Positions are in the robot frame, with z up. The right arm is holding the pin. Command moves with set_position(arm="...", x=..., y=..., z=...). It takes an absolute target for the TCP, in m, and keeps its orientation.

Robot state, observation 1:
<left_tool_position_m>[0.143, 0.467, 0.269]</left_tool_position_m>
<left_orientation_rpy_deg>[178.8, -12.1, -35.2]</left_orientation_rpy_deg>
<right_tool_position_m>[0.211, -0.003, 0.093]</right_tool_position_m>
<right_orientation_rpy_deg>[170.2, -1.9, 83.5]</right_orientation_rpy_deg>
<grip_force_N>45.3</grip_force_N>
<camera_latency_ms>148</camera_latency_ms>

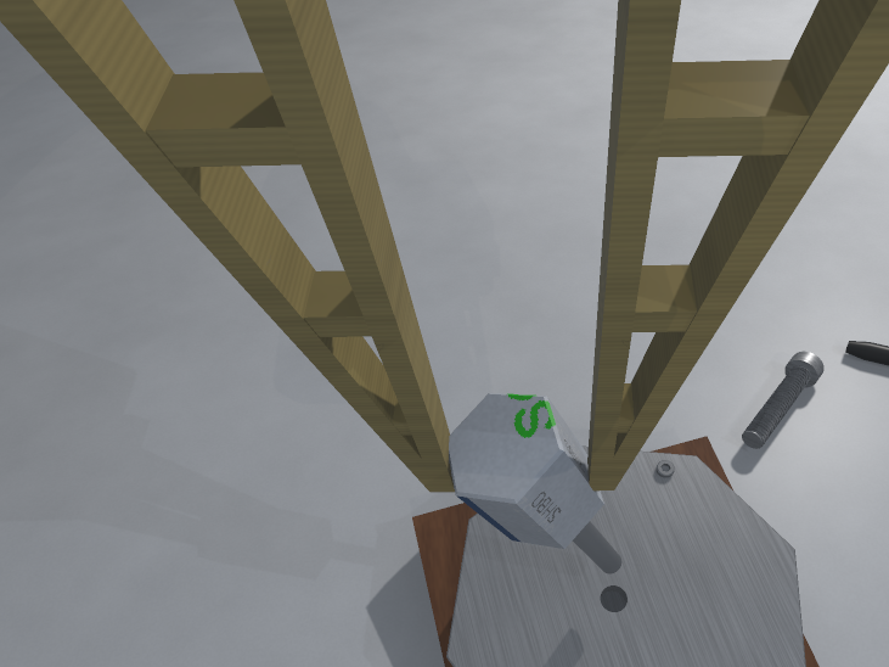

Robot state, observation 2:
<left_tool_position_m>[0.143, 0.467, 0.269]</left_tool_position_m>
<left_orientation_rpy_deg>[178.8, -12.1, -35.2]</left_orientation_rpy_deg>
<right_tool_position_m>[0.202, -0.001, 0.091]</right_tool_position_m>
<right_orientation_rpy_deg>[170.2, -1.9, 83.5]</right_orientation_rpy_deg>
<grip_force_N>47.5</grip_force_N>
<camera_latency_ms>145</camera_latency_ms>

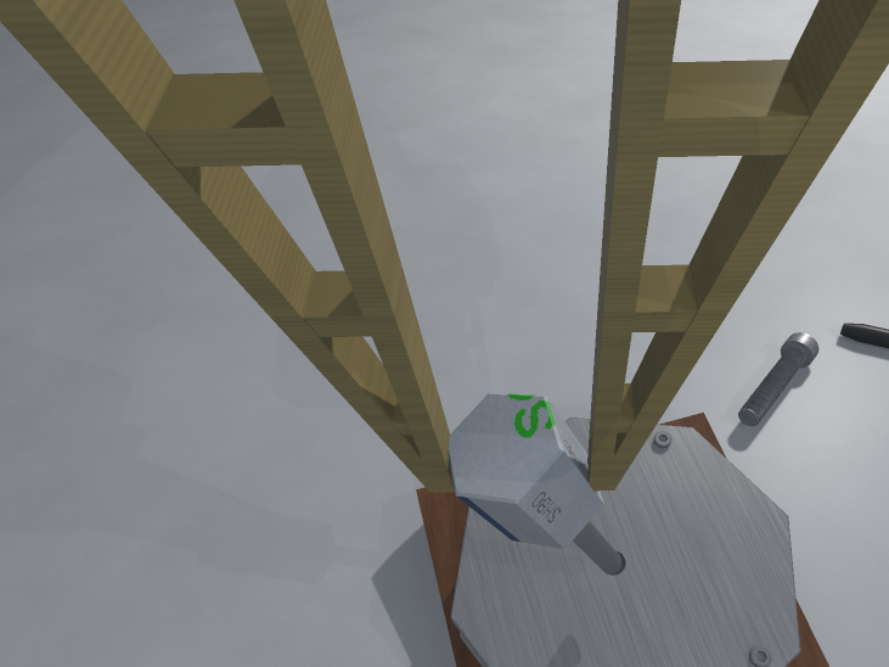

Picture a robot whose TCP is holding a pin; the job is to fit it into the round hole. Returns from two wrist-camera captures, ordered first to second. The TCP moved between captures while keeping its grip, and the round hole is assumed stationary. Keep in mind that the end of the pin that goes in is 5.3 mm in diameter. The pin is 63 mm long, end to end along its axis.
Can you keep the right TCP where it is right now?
set_position(arm="right", x=0.202, y=-0.001, z=0.091)

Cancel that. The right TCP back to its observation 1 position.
set_position(arm="right", x=0.211, y=-0.003, z=0.093)

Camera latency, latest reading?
145 ms
